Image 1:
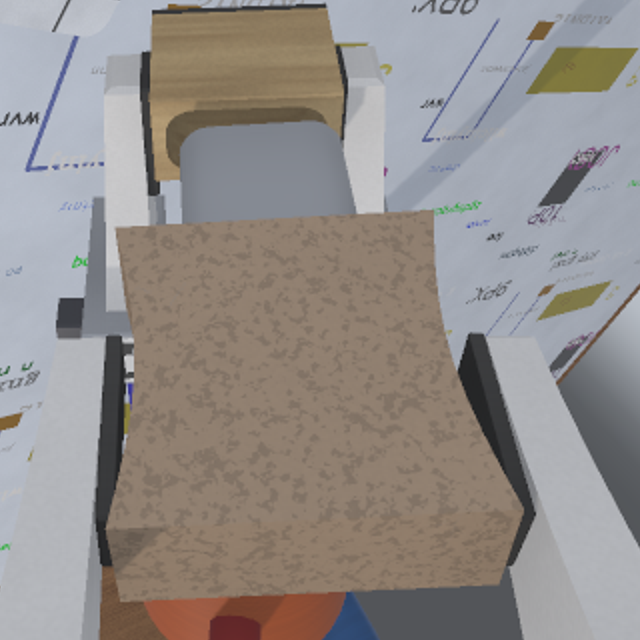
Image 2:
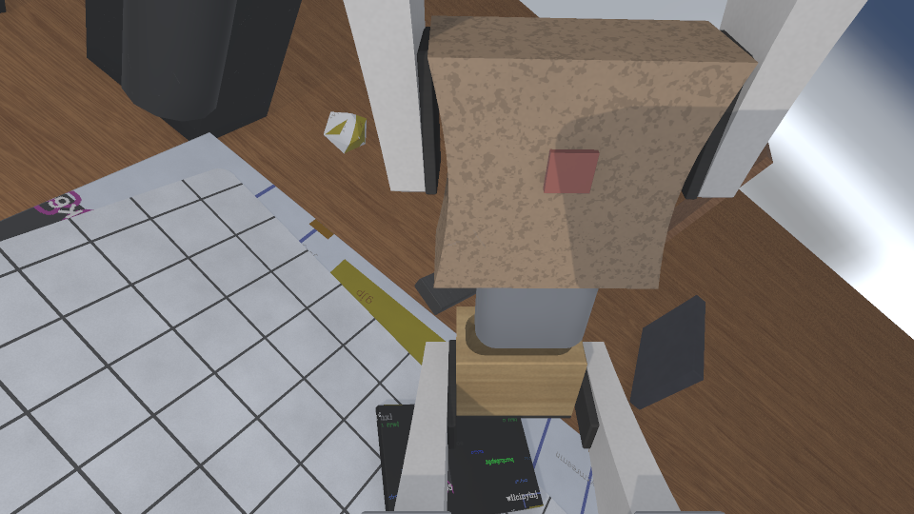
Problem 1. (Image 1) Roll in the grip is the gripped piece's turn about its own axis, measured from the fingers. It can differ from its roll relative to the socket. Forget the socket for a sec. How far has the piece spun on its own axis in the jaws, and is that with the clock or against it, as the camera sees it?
3 degrees against the clock
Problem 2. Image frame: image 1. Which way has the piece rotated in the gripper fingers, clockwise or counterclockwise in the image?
Counterclockwise
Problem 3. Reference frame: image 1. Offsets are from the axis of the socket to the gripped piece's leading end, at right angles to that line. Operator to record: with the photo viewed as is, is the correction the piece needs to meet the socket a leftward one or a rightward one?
Leftward
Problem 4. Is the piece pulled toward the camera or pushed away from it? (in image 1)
pushed
